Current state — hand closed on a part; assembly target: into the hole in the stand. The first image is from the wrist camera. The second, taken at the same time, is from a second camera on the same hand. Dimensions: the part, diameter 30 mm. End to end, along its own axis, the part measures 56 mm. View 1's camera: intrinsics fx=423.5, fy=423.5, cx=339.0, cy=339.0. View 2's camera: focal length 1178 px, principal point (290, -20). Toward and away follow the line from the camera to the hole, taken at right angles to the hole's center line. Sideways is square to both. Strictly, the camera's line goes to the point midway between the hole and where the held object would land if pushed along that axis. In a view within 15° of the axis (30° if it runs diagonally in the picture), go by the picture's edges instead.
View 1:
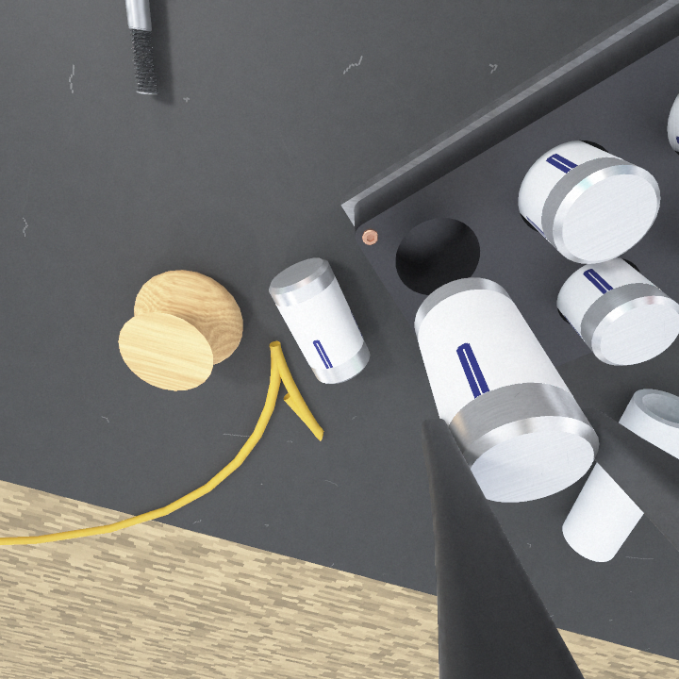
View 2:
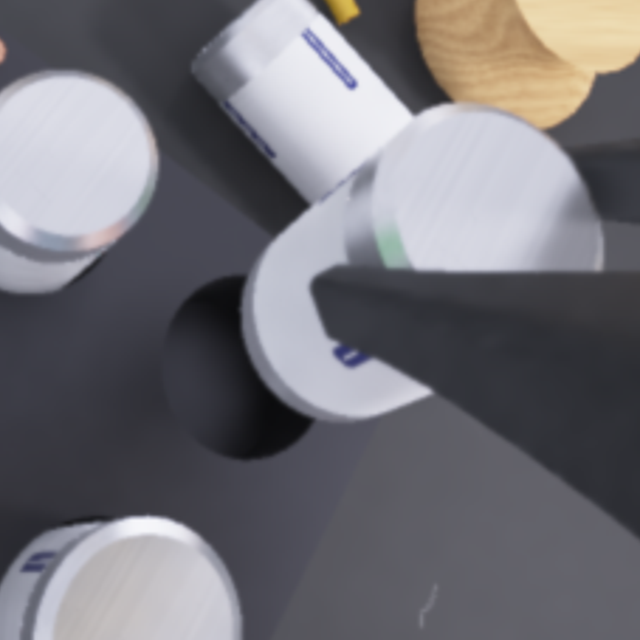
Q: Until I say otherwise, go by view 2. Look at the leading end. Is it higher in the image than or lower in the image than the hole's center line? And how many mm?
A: 1.2 mm higher
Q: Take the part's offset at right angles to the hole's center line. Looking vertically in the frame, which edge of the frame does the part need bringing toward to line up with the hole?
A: The bottom edge
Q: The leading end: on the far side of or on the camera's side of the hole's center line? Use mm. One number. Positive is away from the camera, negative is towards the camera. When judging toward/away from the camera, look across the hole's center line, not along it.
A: -0.7
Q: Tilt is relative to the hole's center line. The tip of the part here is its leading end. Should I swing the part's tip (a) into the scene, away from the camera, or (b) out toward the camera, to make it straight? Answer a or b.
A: b
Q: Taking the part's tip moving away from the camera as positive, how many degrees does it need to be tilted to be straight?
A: -2.9°
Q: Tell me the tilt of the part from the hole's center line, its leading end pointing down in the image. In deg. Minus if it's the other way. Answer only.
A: 3.6
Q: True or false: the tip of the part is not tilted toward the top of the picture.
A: True
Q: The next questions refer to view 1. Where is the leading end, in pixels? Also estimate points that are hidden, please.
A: (461, 315)
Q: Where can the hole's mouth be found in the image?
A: (437, 258)
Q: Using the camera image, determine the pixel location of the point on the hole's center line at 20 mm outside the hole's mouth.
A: (447, 283)
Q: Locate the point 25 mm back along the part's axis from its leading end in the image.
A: (485, 370)
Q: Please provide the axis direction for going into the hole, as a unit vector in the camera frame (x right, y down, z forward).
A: [0.01, -0.58, 0.81]
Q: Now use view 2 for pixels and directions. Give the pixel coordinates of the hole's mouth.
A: (246, 364)
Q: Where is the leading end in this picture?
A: (330, 321)
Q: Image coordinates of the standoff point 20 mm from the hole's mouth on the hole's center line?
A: (289, 347)
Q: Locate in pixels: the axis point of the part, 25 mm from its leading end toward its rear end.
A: (394, 282)
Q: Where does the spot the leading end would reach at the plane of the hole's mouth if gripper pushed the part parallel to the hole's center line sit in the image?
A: (241, 359)
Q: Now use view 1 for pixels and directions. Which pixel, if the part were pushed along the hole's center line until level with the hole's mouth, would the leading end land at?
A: (438, 261)
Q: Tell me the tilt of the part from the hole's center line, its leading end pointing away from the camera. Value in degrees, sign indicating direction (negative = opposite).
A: -4.6
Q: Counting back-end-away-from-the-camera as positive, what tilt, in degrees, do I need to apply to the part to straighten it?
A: -4.6 degrees
